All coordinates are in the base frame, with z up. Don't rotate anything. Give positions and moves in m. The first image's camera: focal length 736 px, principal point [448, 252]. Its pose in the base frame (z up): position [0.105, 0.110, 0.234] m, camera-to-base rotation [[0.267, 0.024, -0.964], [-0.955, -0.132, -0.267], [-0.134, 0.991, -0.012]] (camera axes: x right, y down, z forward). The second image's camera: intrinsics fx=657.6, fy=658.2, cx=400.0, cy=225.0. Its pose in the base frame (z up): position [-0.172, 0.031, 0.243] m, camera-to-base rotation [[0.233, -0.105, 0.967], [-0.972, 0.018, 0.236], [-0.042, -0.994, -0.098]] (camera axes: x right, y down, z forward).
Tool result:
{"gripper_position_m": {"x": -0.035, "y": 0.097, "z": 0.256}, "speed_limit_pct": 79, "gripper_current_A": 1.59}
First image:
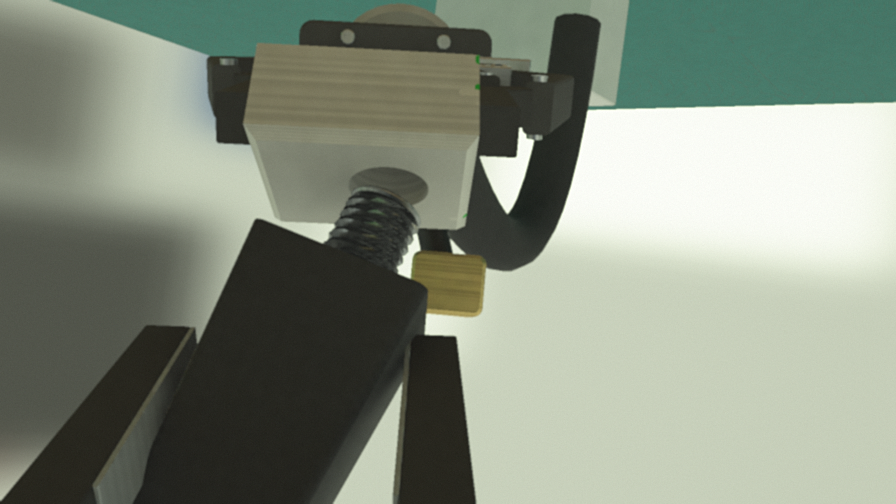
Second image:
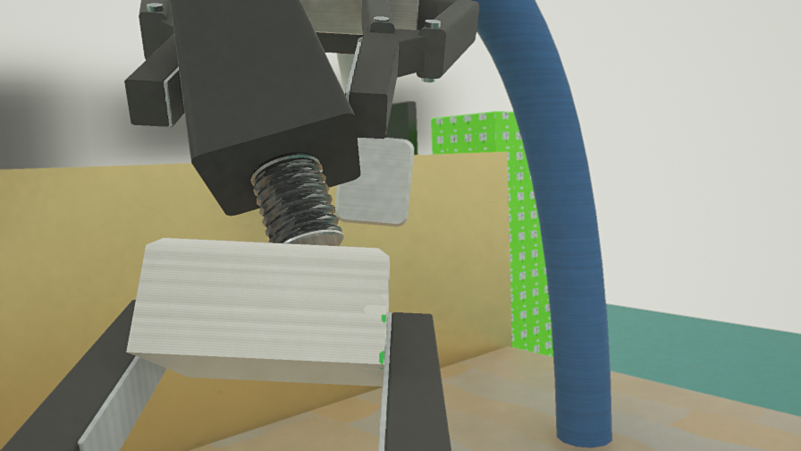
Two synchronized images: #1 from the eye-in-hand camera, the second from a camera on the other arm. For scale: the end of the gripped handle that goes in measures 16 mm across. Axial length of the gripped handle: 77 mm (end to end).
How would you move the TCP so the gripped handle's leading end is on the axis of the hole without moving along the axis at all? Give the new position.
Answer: {"x": -0.035, "y": 0.097, "z": 0.256}
